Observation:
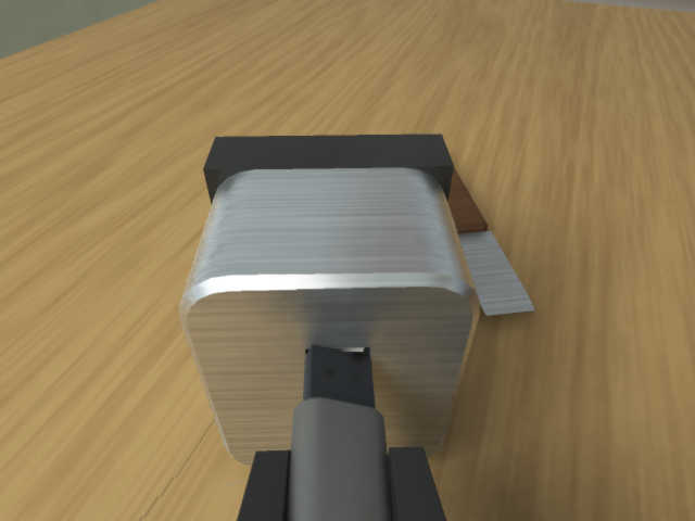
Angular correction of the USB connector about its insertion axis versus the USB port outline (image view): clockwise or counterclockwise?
counterclockwise
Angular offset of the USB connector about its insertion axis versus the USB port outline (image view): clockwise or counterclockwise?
clockwise
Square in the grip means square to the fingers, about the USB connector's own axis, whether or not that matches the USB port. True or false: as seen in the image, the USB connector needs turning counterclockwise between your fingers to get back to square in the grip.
True
